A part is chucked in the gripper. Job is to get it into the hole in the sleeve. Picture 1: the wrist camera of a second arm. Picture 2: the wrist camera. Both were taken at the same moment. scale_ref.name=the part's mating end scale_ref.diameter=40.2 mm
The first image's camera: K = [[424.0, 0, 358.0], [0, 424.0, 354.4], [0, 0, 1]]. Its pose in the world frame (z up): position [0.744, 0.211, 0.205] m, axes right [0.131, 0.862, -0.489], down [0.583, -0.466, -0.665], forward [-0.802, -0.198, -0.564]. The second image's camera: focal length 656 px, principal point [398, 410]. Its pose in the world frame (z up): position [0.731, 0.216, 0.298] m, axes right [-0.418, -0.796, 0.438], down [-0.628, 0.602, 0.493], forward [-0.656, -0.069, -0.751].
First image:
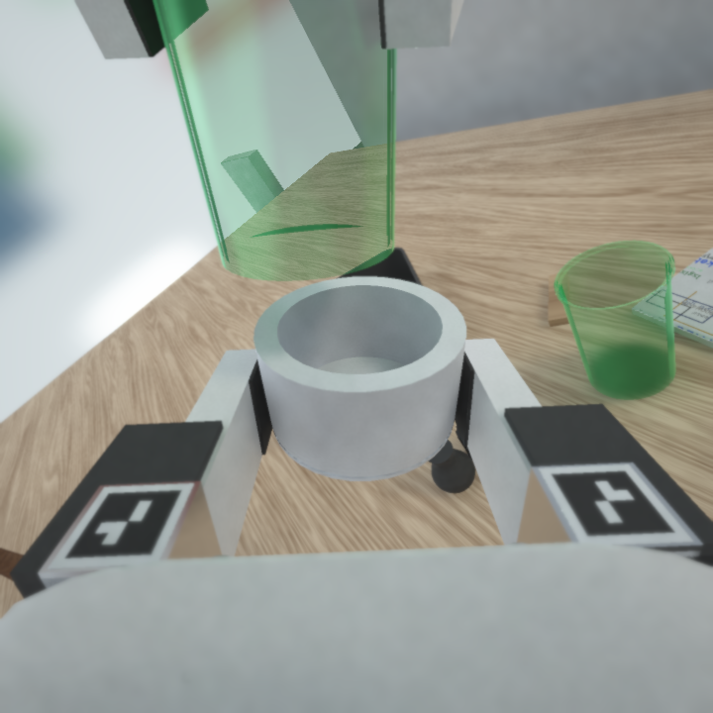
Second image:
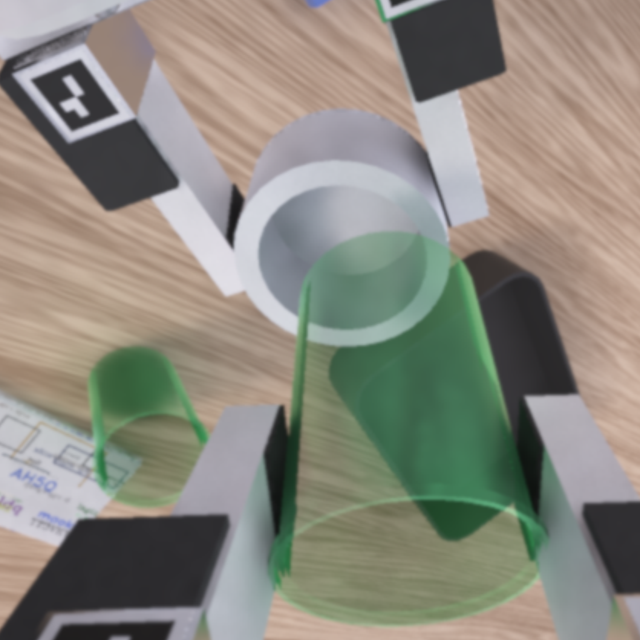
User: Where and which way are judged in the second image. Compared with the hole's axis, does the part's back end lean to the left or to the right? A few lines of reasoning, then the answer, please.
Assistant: Leading end at [387, 304]
50 mm back along its center line: [403, 485]
If it were straight, that would be at [389, 473]
The difference has a component of 15.1 px to the right
At about 5.53 px/mm, that's 15.1 / 5.53 = 2.7 mm
Its back end leans asin(2.7 / 50) = 3° that way, so its leading end points to the left
Final answer: Right
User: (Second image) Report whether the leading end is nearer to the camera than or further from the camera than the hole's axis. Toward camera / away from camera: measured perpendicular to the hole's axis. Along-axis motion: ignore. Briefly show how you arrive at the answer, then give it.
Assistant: The second image: leading end at [387, 304], hole at [342, 264]
The first image: leading end at [309, 249], hole at [359, 322]
Let g be the gap along the axis, d the offset away from the second image's camera, and s the offset to the right in the second image
s ≈ 11.1 mm
In the second image it looks 8.2 mm out along the axis: 0.55 g + 0.83 d - 0.05 s = 8.2
In the first image it looks 17.8 mm out along the axis: 0.85 g + 0.49 d + 0.2 s = 17.8
Solving: g = 19.8 mm, d = -2.6 mm
Final answer: Nearer
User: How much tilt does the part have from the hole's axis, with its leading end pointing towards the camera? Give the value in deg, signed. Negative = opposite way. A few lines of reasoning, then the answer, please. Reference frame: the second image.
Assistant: Leading end at [387, 304]
50 mm back along its center line: [403, 485]
If it were straight, that would be at [389, 473]
The difference has a component of 12.4 px further from the camera
At about 3.45 px/mm, that's 12.4 / 3.45 = 3.6 mm
Its back end leans asin(3.6 / 50) = 4° that way, so its leading end points nearer to the camera
Final answer: 4
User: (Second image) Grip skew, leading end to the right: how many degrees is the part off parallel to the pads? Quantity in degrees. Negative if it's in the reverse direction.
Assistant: -3
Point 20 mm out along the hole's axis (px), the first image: [356, 249]
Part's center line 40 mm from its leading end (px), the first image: [283, 39]
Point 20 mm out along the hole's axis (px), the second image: [339, 312]
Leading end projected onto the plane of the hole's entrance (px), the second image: [386, 257]
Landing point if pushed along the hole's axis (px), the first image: [316, 321]
